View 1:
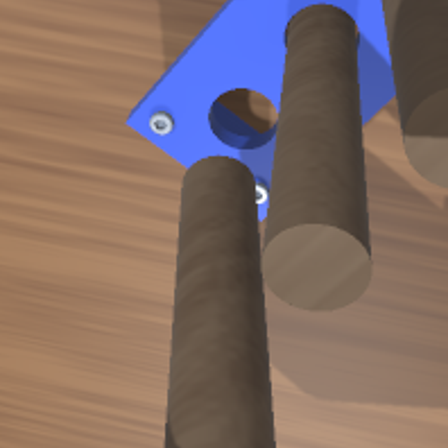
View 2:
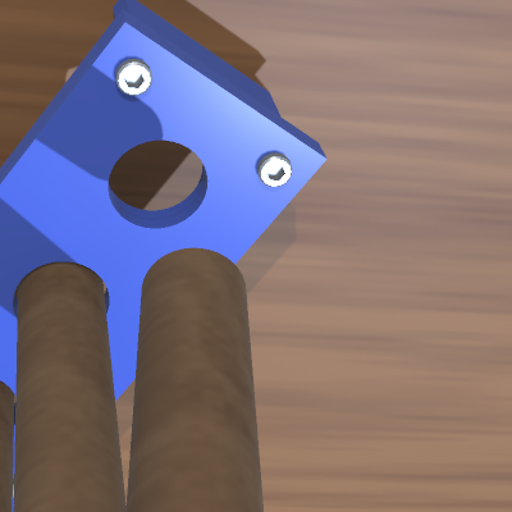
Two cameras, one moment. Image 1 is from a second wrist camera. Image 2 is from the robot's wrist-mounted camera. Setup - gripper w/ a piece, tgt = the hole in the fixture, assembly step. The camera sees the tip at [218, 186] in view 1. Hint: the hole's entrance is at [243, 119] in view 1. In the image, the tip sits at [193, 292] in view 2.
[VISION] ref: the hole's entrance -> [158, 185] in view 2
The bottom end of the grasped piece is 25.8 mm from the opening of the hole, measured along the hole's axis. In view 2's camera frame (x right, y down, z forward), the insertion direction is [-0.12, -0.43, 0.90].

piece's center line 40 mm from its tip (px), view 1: [219, 367]
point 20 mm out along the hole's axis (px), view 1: [232, 175]
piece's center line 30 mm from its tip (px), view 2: [194, 463]
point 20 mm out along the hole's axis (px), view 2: [173, 260]
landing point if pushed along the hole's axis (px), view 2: [170, 191]
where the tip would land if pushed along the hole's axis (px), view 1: [234, 113]

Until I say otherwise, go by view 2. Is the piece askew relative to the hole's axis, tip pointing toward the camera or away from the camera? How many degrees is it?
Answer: away, 2 degrees

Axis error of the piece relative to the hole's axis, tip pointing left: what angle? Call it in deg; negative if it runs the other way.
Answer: -7

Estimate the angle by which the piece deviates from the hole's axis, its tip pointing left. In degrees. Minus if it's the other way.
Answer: -7

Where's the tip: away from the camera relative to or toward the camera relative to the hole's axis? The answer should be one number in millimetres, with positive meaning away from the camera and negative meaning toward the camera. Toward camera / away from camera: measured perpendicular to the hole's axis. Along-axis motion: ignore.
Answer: +1.5

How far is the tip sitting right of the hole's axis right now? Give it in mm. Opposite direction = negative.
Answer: +1.6

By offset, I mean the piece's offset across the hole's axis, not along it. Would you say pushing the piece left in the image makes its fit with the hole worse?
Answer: No

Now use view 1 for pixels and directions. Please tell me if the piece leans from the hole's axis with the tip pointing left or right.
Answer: left
